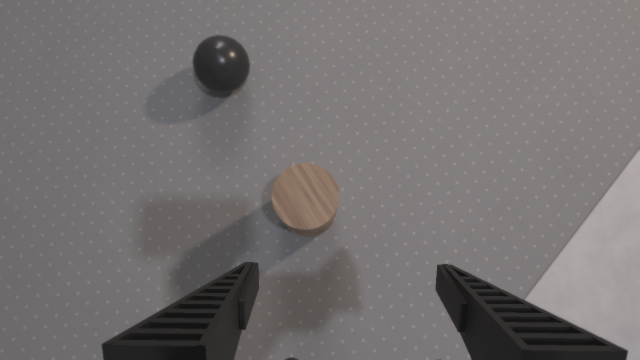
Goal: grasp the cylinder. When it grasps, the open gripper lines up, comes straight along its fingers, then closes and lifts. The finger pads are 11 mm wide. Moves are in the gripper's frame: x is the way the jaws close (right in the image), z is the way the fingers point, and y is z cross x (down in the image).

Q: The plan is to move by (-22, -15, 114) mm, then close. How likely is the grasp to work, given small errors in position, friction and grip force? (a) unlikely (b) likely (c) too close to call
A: b
